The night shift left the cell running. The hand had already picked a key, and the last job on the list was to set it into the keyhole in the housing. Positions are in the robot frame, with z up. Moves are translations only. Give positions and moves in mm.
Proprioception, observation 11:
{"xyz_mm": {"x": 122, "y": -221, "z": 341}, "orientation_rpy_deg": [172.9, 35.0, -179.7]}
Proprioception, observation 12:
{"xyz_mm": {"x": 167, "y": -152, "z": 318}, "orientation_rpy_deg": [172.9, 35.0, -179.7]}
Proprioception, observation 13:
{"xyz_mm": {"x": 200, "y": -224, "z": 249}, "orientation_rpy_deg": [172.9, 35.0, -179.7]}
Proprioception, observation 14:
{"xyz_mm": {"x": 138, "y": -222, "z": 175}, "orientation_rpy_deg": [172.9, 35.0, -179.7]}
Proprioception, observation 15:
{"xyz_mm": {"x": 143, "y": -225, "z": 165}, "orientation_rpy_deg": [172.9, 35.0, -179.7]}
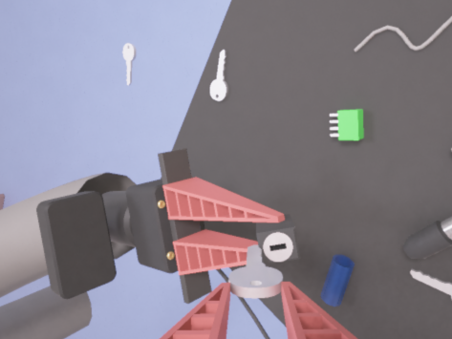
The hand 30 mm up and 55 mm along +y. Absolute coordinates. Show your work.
Now at {"x": 143, "y": -225, "z": 165}
Move by {"x": 0, "y": 55, "z": 30}
x: 143 + 0 = 143
y: -225 + 55 = -170
z: 165 + 30 = 195
Final answer: {"x": 143, "y": -170, "z": 195}
